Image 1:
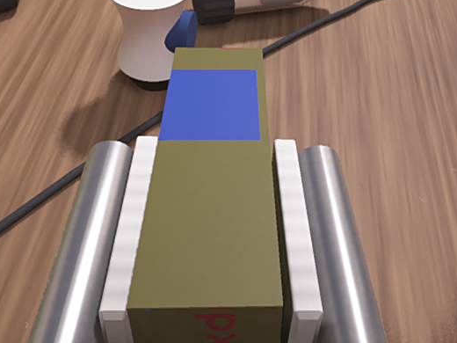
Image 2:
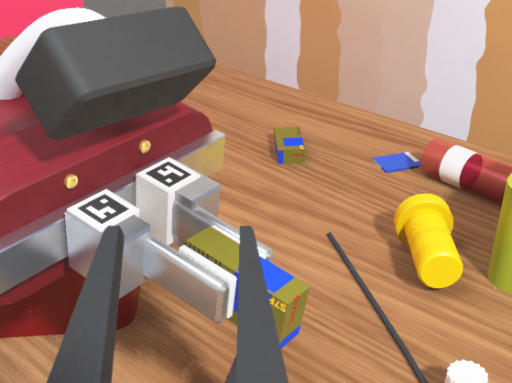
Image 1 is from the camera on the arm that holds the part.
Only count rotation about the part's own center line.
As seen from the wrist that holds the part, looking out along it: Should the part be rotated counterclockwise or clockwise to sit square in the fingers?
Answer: clockwise
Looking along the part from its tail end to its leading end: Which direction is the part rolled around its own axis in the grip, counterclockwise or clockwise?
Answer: counterclockwise
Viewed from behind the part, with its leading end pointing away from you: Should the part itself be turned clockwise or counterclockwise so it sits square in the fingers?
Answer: clockwise
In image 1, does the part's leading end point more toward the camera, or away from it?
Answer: away
